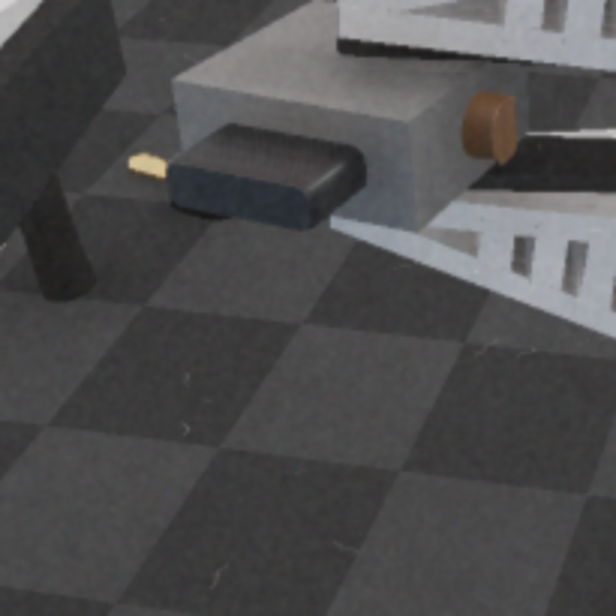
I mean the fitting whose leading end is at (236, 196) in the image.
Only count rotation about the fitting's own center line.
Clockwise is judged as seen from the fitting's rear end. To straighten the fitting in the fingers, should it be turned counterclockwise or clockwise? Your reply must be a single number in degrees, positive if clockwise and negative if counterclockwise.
-10.8

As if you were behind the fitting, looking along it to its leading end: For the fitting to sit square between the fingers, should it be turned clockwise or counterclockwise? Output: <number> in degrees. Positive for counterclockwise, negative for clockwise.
10.8
